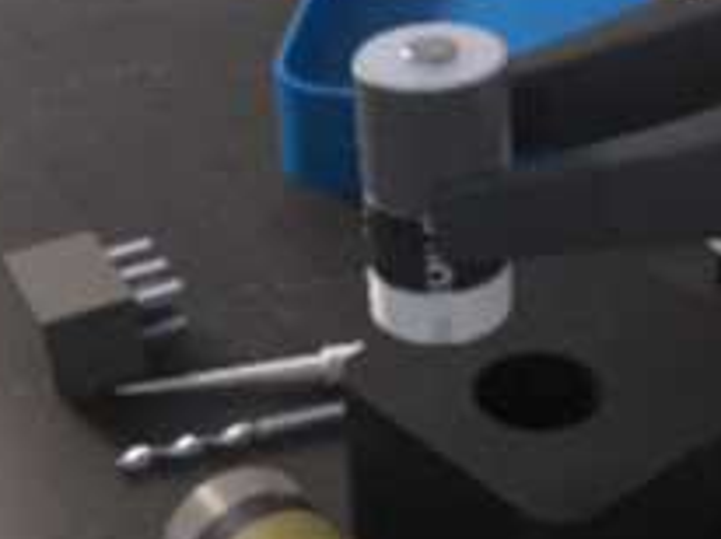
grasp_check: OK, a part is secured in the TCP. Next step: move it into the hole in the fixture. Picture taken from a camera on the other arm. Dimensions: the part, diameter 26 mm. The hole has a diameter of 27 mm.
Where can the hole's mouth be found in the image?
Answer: (537, 390)
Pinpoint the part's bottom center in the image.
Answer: (441, 305)
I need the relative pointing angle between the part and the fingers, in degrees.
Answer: 92
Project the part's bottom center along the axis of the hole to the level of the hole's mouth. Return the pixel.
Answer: (441, 416)
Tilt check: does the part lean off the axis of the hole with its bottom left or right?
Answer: Right
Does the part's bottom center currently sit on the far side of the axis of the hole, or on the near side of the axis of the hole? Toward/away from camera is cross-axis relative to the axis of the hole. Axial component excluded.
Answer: Near side
